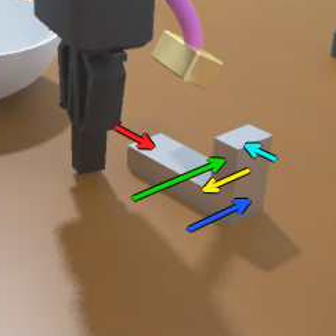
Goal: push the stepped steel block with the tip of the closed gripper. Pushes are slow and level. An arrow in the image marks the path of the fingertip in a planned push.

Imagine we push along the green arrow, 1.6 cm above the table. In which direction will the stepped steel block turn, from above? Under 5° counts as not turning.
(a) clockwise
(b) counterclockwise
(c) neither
a
